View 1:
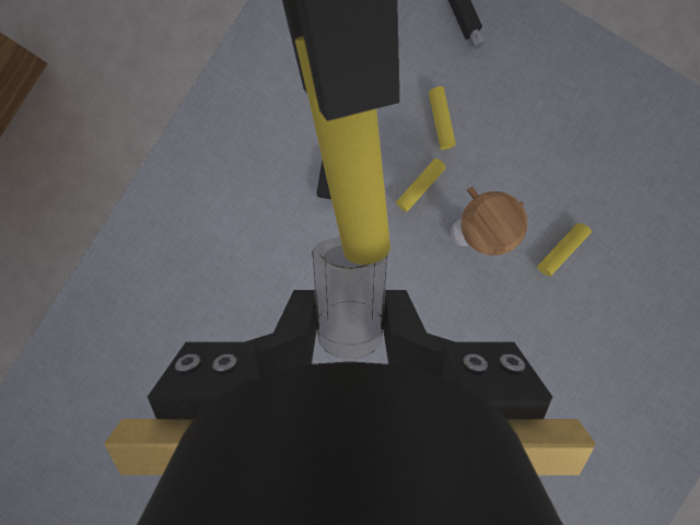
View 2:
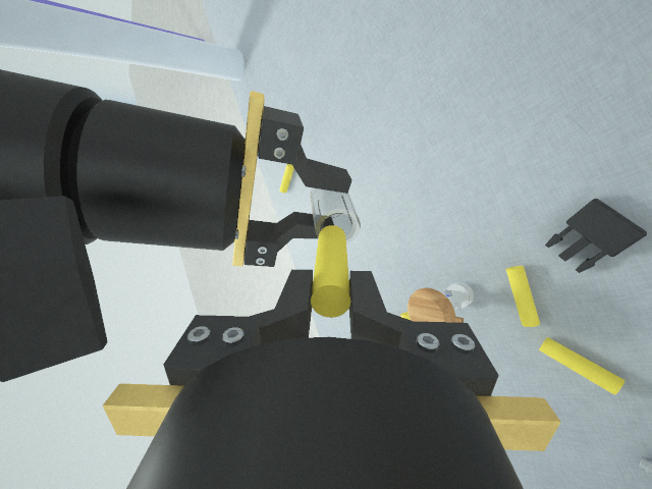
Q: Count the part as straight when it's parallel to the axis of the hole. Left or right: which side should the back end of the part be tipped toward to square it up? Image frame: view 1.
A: Right
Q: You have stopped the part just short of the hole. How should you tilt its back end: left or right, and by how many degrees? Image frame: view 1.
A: Right, 9.0°
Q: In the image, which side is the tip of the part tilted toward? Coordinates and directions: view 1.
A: Right
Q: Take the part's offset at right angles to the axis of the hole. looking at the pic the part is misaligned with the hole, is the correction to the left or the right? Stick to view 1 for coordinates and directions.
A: to the left
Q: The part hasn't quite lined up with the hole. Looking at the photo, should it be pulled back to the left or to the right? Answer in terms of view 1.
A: It should be pulled back to the left.
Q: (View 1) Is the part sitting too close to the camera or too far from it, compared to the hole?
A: Too close
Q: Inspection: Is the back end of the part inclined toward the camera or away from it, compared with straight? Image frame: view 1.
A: The back end is inclined 11.9° toward the camera.
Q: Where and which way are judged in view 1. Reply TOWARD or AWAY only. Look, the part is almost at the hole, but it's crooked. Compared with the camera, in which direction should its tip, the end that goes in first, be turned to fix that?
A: TOWARD
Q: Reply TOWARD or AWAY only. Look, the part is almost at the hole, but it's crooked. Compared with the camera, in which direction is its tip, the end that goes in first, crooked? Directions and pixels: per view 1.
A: AWAY
